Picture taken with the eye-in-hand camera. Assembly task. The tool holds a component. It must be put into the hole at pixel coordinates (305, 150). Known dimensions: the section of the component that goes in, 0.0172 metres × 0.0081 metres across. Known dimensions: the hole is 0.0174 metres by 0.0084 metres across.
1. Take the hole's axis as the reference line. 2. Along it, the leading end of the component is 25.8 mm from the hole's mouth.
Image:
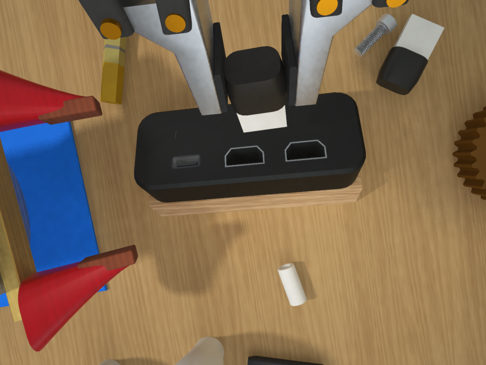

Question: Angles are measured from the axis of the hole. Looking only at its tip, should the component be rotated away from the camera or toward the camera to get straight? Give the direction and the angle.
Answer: Toward the camera, 2°

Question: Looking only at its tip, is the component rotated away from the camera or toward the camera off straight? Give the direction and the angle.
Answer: Away from the camera, 2°

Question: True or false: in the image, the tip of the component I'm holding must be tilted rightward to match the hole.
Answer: False

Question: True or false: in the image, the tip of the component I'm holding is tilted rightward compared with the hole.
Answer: True

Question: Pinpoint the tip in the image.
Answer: (264,120)

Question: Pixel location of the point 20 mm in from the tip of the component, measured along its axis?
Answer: (258,92)

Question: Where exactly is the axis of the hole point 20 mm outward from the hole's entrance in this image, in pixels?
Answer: (306,129)

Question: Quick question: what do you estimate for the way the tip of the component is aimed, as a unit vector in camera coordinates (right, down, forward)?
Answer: [0.17, 0.31, 0.94]

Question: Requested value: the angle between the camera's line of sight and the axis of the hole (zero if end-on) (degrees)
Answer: 26

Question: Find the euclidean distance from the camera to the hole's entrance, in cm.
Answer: 15.7 cm

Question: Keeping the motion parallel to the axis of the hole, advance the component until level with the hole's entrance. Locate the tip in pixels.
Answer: (268,149)

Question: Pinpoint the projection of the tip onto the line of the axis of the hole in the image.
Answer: (307,121)

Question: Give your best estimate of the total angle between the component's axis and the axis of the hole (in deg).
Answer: 3
